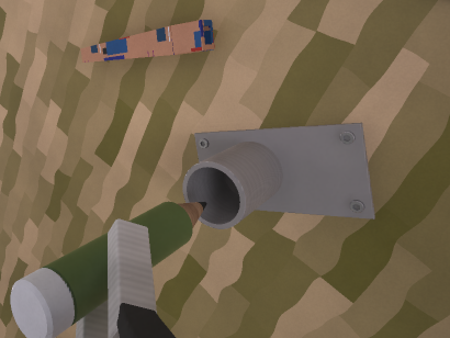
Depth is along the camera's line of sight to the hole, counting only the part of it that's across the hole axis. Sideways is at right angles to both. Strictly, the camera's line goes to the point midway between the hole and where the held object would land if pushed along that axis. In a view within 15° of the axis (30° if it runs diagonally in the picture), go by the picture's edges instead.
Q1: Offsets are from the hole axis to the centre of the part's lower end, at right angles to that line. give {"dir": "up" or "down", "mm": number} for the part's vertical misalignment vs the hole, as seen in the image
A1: {"dir": "down", "mm": 1.2}
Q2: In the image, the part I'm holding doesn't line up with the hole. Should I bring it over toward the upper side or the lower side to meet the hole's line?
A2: upper
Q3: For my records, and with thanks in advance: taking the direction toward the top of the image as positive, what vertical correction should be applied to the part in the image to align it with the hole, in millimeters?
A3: +1.2 mm
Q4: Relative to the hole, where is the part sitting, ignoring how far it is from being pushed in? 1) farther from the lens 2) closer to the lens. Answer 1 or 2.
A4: 1
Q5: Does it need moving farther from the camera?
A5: No.
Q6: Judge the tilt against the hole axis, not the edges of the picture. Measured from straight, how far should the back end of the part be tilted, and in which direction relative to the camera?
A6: 2°, away from the camera
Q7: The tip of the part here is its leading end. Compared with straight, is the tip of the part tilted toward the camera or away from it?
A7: The tip is tilted 2° away from the camera.
